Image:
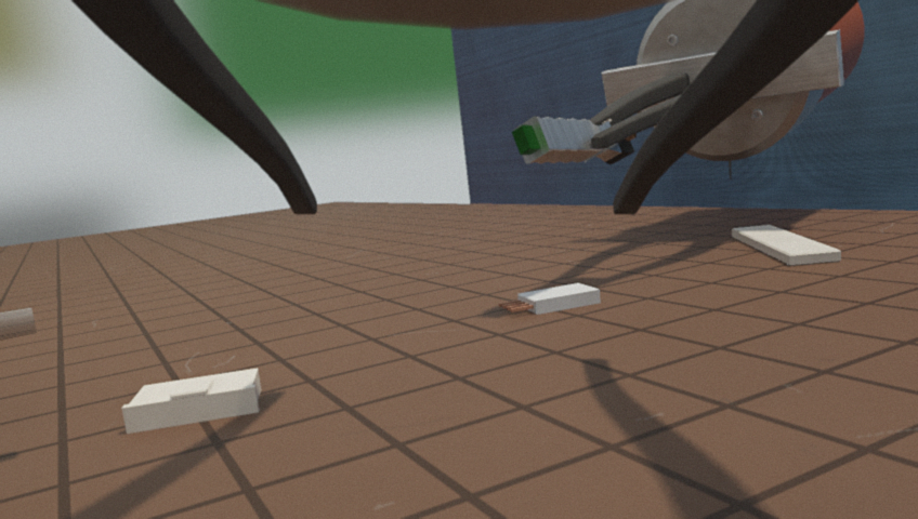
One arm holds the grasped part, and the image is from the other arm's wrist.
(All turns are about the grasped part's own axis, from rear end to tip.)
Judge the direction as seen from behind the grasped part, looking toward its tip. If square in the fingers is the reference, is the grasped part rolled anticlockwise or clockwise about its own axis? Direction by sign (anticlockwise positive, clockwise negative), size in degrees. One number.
-22
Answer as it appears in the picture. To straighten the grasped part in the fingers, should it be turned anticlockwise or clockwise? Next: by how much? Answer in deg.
22° clockwise
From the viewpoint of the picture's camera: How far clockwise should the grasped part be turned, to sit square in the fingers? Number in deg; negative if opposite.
22
